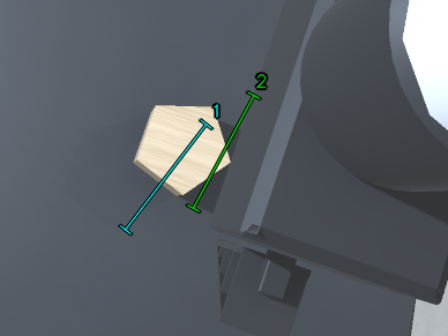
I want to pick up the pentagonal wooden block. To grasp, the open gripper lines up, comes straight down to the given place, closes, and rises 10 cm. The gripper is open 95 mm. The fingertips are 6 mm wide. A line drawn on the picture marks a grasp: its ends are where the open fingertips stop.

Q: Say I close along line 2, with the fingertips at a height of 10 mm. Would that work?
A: No.
